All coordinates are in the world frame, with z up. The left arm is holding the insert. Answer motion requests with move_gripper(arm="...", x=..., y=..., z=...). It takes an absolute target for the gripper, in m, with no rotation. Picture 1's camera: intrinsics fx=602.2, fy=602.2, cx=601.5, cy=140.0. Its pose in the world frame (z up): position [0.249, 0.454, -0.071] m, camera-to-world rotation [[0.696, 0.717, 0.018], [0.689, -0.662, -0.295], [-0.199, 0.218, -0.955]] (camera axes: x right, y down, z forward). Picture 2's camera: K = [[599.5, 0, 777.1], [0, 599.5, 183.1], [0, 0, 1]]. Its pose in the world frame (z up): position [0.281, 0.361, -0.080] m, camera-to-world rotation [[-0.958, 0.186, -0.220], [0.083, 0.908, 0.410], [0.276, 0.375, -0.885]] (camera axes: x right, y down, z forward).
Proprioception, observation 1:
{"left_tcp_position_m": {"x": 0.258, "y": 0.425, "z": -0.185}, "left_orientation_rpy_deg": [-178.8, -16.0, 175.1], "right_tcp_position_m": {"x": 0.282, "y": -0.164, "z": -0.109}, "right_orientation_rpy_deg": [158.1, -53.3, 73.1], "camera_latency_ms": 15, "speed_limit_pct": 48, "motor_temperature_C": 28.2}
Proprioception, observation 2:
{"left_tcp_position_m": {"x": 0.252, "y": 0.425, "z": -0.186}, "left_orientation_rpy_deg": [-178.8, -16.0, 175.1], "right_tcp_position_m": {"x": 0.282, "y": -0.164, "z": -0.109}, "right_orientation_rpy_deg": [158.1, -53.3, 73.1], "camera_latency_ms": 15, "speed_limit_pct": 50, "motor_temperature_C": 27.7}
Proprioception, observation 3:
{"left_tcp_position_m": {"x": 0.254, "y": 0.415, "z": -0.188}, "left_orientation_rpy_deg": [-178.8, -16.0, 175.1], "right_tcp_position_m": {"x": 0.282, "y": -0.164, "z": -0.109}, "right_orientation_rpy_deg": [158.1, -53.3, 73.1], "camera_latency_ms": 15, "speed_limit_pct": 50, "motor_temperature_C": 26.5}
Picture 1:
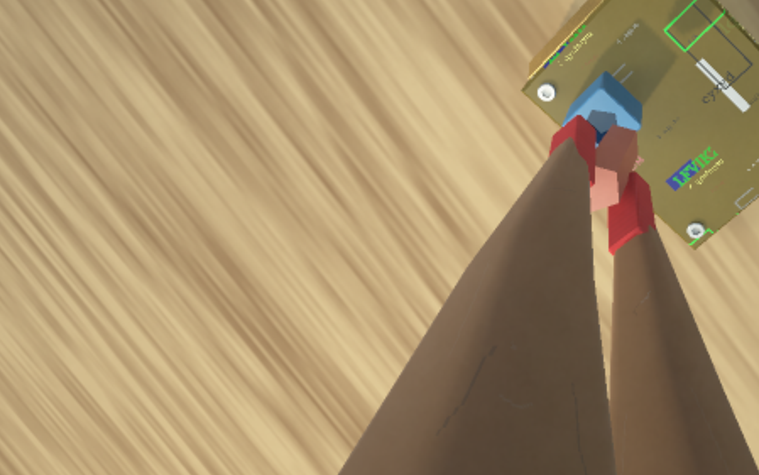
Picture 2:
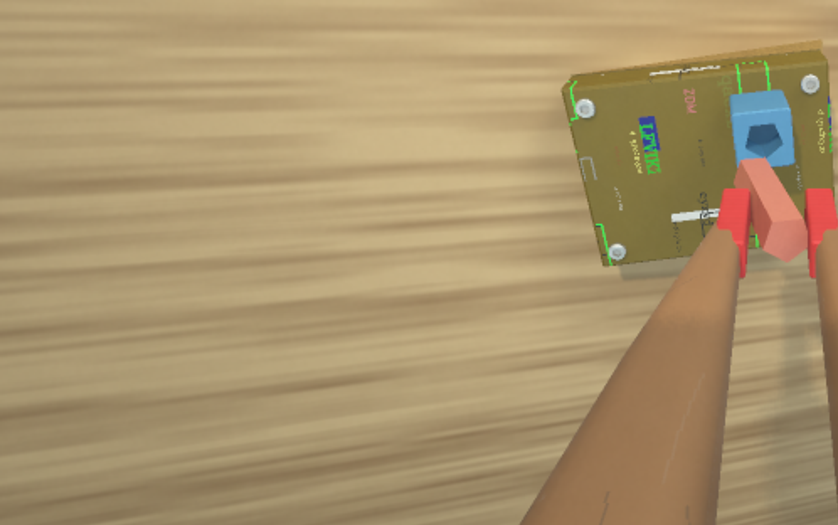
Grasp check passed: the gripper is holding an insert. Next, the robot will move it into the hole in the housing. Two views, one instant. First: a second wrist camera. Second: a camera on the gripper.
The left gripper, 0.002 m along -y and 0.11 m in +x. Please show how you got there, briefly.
Now at {"x": 0.254, "y": 0.415, "z": -0.188}
Move by {"x": 0.110, "y": -0.002, "z": 0.000}
x: 0.254 + 0.110 = 0.364
y: 0.415 - 0.002 = 0.413
z: -0.188 + 0.000 = -0.188
Final answer: move_gripper(arm="left", x=0.364, y=0.413, z=-0.188)
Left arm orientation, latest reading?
[-178.8, -16.0, 175.1]
